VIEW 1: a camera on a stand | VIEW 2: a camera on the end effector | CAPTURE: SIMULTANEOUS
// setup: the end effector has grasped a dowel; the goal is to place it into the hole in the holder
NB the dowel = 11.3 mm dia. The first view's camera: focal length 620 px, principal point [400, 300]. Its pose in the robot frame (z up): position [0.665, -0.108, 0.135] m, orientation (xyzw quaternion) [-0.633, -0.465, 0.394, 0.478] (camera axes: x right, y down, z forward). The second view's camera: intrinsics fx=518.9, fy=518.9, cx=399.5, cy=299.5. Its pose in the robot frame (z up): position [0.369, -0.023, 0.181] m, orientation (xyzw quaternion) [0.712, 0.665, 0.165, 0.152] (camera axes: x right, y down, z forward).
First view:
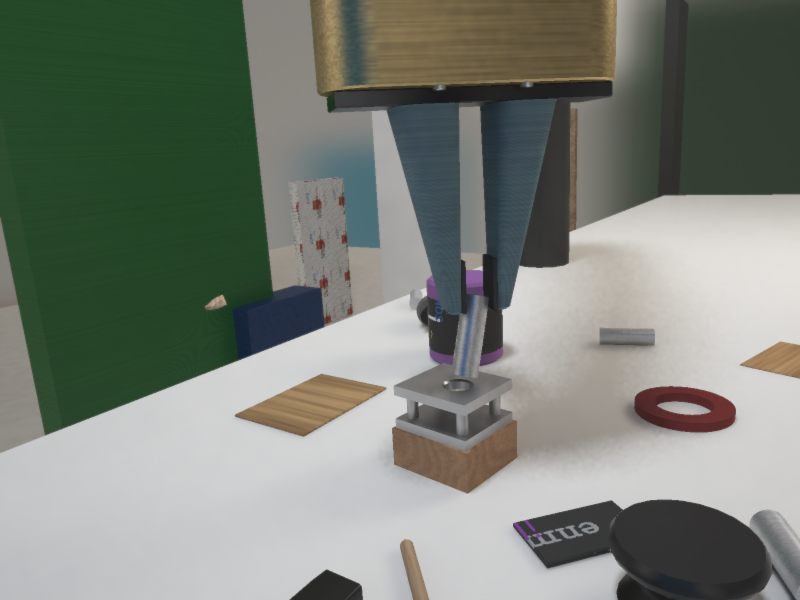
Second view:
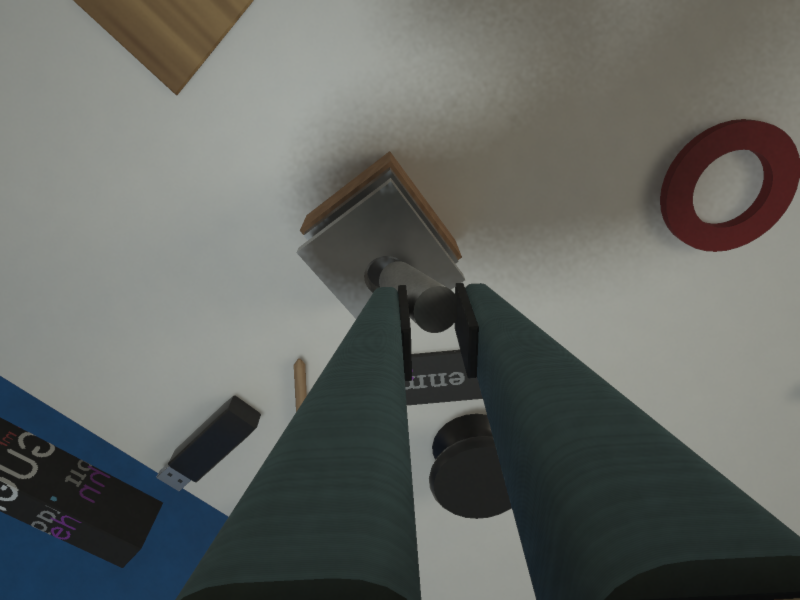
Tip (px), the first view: [464, 375]
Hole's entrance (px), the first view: [457, 384]
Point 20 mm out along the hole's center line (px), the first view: [456, 339]
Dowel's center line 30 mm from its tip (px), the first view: [474, 305]
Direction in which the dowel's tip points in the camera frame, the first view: [-0.14, 0.99, -0.01]
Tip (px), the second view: [397, 280]
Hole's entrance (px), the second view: [386, 276]
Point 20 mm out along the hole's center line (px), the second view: [387, 306]
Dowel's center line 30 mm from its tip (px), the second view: [430, 305]
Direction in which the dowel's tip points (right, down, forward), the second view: [-0.27, -0.23, 0.93]
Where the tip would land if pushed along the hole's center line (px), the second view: [397, 275]
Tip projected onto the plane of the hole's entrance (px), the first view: [464, 383]
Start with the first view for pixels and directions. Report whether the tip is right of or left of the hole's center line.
Right
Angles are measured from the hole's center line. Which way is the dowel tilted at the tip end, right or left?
Left
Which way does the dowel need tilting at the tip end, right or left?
Right
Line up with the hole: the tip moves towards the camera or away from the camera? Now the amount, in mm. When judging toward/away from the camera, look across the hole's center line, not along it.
Towards, 1.3 mm
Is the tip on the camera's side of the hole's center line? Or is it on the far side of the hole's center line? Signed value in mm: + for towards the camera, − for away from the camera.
-1.3
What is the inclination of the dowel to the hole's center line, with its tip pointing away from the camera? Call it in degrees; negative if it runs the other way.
-15
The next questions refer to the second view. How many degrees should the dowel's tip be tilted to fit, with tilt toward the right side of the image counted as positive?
14°
